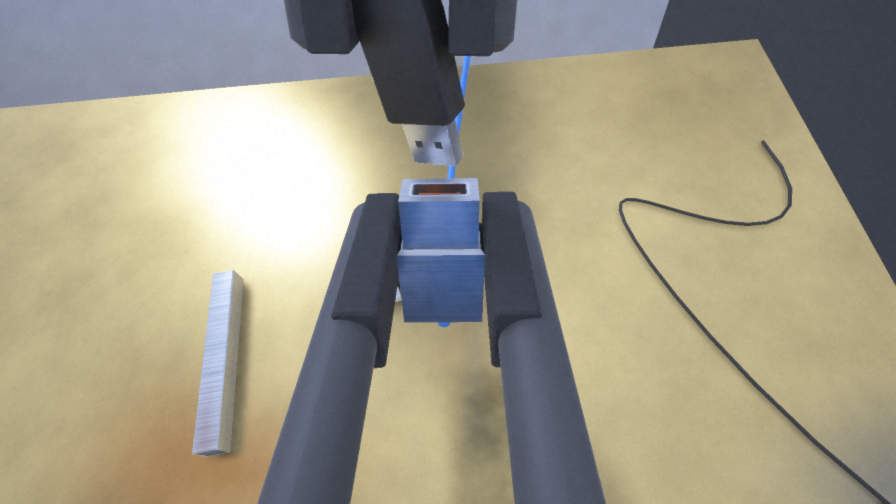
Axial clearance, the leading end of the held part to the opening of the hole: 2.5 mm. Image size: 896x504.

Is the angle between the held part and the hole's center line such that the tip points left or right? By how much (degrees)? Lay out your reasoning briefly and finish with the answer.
Tip at (438, 159)
30 mm back along its center line: (403, 33)
If it were straight, that would be at (434, 25)
The difference has a component of 30.9 px left
At about 4.92 px/mm, that's 30.9 / 4.92 = 6.3 mm
Its rear end leans asin(6.3 / 30) = 12° that way, so its tip points right
Answer: 12° right
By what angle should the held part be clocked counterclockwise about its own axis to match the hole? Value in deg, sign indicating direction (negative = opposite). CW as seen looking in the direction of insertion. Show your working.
Across its tip, its midline runs from (418, 158) to (460, 161)
Matched to the hole, that would run from (415, 164) to (462, 154)
So it's rolled about 27° clockwise
Answer: +27
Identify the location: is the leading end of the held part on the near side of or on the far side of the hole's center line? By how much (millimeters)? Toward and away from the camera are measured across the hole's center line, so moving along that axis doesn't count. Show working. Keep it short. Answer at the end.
Tip at (438, 159), hole at (439, 189)
Gap along the axis ≈ 2.5 mm
Pushed straight in, it lands at (439, 168)
Its miss has a component of 20.4 px to the far side
Scale that way ≈ 1.98 px/mm
Offset = 20.4 / 1.98 = 10.3 mm
Answer: 10.3 mm to the far side
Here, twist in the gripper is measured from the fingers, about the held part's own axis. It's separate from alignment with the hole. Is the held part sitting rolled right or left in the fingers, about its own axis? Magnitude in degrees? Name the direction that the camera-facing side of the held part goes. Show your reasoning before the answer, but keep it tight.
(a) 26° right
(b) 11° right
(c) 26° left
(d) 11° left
Across its tip, its midline runs from (418, 158) to (460, 161)
Square in the fingers, that would run from (415, 164) to (462, 155)
So it's rolled about 26° left
Answer: c
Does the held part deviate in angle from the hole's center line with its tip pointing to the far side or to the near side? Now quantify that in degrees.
6° to the far side
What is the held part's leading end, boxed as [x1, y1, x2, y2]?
[414, 153, 464, 166]
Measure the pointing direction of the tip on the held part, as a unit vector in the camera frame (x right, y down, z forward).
[0.23, 0.71, 0.67]
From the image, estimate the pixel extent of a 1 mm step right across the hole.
4.3
